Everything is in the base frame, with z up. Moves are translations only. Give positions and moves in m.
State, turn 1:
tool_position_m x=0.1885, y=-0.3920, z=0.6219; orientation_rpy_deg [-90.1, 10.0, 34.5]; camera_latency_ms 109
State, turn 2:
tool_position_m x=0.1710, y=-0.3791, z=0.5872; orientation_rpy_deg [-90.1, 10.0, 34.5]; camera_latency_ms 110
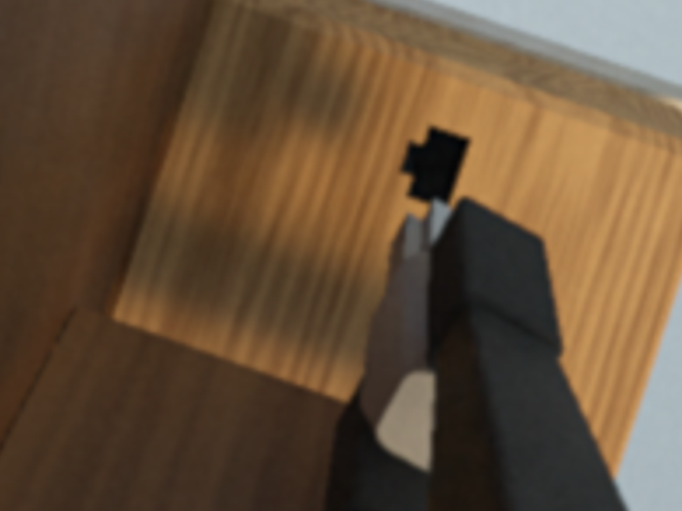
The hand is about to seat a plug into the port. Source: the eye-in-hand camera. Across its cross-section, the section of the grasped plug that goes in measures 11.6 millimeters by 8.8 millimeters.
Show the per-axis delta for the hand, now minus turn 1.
x=-0.0175, y=0.0129, z=-0.0347

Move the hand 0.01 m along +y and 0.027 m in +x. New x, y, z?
x=0.1980, y=-0.3691, z=0.5872
